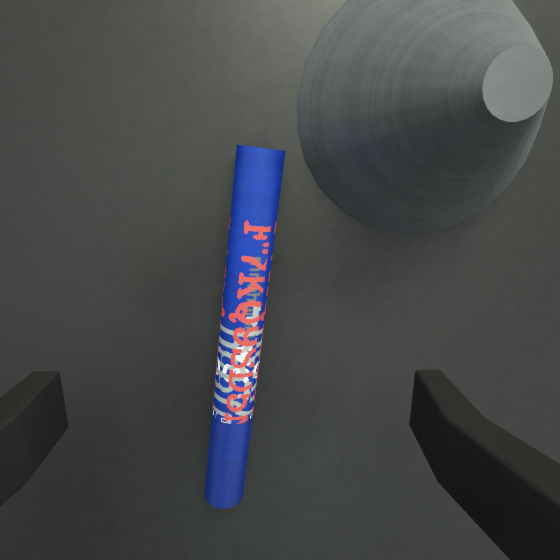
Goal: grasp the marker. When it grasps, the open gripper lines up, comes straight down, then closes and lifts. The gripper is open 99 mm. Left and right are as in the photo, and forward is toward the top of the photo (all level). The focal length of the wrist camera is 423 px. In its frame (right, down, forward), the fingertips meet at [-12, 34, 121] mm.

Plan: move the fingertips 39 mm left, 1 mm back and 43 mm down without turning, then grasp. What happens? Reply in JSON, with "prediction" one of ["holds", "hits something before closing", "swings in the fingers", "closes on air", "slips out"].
{"prediction": "holds"}
